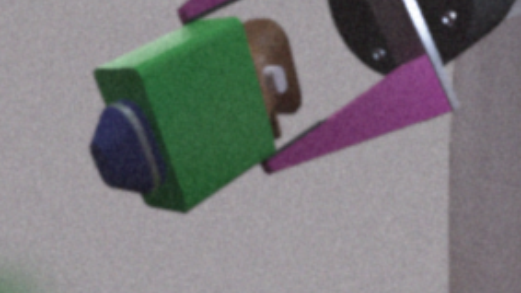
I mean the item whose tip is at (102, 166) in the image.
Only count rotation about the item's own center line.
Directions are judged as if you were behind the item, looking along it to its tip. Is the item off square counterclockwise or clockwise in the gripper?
Counterclockwise
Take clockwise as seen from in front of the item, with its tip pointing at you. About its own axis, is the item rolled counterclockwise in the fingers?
No
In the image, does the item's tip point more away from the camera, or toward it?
Toward
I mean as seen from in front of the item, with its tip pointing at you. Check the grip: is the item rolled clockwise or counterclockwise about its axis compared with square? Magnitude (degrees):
20° clockwise
